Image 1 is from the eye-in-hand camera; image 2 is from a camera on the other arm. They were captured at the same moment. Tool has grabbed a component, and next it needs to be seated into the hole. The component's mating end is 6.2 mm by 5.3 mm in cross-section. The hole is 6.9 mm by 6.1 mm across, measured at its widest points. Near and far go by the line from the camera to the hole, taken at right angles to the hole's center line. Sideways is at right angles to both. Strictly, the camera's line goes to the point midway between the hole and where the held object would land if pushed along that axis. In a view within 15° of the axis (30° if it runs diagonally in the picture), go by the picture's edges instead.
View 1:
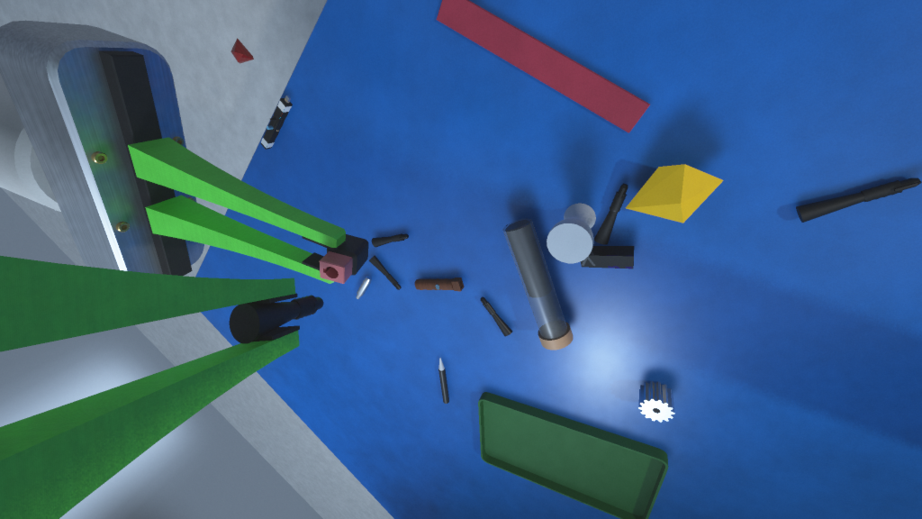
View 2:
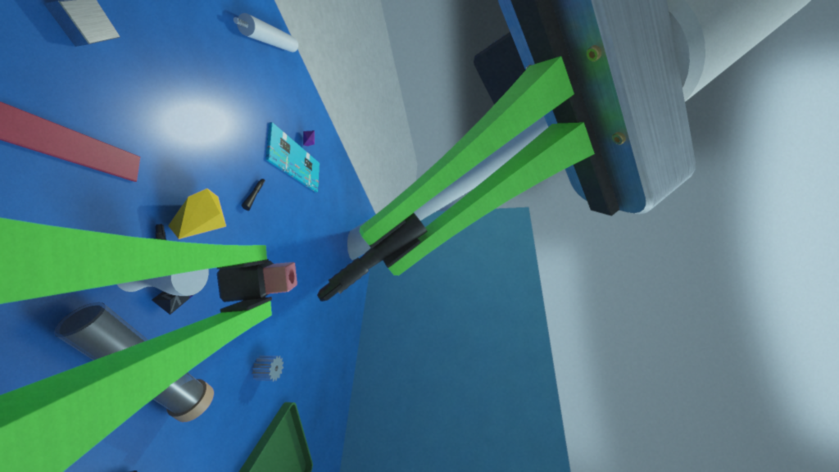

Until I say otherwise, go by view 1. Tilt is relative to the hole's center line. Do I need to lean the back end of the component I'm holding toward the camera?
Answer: No.
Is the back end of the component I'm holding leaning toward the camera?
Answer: Yes.
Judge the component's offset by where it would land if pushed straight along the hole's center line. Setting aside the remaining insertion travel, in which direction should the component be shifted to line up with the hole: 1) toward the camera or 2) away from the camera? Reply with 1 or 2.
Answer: 1
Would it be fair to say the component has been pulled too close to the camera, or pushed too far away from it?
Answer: pushed
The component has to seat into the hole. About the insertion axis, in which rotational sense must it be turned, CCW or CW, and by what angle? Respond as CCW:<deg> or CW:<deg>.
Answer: CW:18
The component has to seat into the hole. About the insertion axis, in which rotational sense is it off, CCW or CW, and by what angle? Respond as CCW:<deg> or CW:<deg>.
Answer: CCW:18
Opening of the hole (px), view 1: (331, 272)
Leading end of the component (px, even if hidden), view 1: (319, 302)
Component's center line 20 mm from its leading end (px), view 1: (295, 309)
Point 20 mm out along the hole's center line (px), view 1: (306, 301)
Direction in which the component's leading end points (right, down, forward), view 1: [0.01, 0.01, 1.00]
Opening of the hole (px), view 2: (291, 276)
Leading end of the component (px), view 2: (320, 297)
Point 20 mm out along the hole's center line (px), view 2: (344, 271)
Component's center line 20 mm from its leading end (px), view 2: (361, 265)
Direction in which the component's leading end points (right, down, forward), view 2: [-0.79, 0.61, -0.07]
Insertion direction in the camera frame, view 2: [-0.99, 0.09, -0.10]
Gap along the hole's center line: 9.8 mm
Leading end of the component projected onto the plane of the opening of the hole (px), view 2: (294, 300)
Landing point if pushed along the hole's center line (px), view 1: (330, 289)
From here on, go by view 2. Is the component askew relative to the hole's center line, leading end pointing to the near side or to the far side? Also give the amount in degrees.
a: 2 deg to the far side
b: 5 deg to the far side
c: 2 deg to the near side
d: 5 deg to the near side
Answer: b
